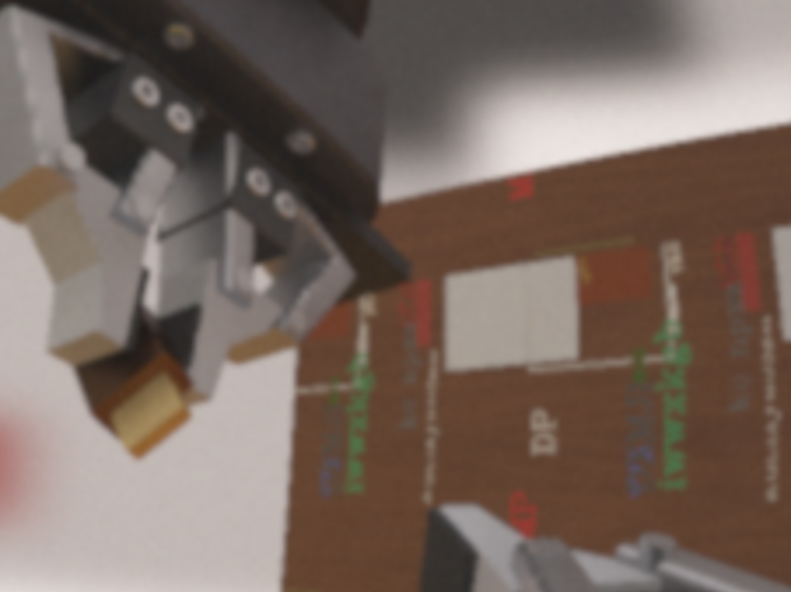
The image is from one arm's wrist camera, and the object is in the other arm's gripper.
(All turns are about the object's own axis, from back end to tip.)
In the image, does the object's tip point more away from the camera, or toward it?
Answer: Toward

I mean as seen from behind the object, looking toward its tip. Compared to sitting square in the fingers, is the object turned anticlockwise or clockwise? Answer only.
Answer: Anticlockwise

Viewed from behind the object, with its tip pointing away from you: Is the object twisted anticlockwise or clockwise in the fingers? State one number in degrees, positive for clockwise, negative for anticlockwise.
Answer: -12

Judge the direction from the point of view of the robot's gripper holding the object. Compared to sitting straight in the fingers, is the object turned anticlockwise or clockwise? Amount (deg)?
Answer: Anticlockwise, 12°

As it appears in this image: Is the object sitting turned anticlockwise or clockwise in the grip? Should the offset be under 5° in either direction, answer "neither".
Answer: Clockwise
